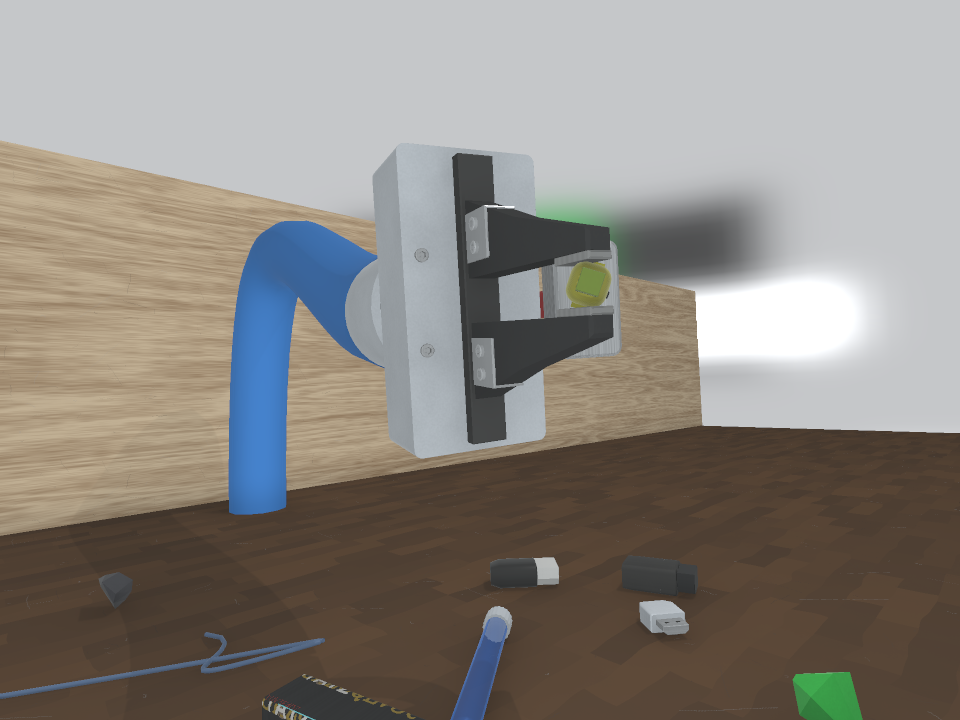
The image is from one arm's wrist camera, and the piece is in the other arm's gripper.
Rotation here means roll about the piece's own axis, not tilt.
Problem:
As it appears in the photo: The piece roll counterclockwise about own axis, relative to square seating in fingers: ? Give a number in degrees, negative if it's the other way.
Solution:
-21
